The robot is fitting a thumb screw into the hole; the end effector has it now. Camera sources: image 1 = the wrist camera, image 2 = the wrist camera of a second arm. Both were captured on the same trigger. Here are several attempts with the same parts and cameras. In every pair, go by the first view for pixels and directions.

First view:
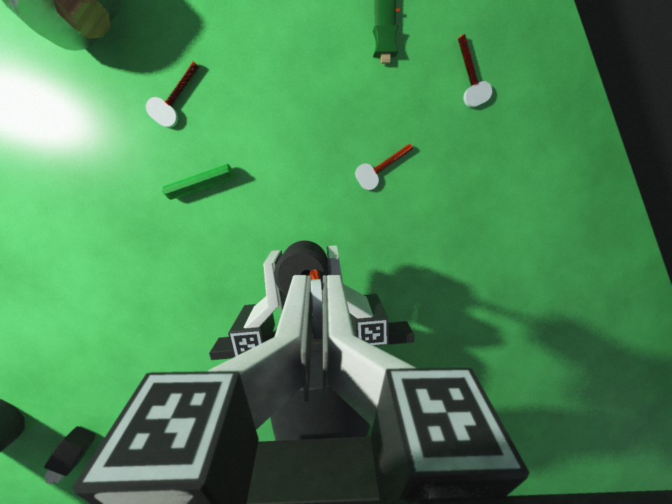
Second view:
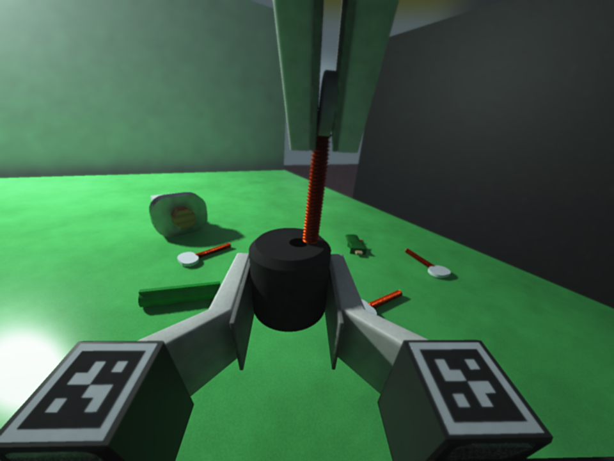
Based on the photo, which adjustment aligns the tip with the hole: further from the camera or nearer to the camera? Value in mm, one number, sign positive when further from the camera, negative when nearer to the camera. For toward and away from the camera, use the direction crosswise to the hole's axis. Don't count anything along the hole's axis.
1.6

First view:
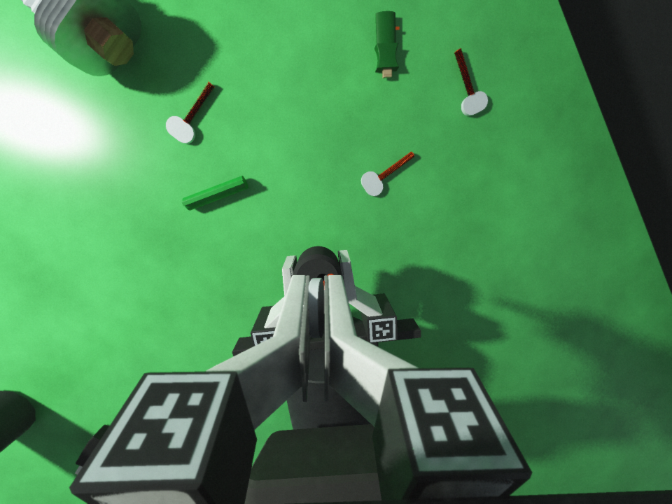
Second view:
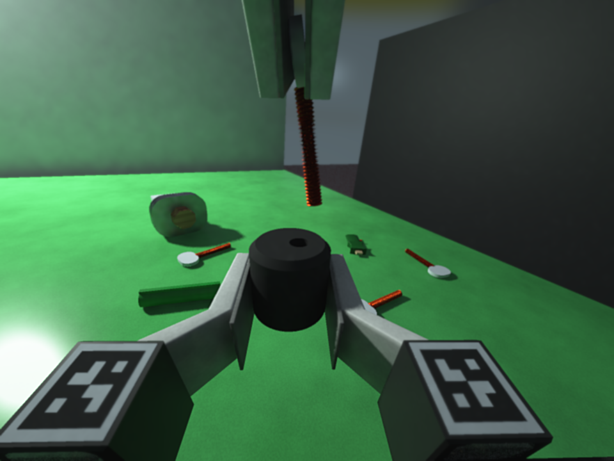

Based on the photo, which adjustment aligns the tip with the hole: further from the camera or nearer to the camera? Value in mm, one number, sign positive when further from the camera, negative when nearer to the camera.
3.9

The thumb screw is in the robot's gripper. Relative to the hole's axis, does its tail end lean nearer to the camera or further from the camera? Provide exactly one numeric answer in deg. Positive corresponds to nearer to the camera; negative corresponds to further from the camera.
3.9

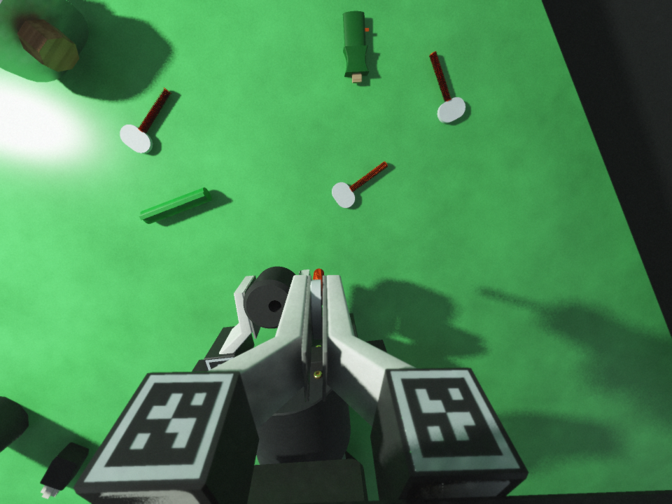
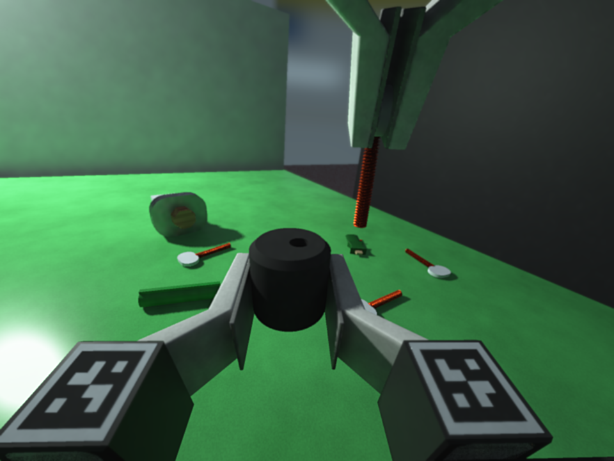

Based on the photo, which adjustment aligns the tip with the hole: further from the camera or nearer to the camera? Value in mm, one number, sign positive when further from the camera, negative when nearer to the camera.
21.6

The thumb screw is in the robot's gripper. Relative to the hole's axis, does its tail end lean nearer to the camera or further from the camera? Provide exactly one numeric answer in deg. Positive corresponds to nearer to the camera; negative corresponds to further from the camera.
0.0
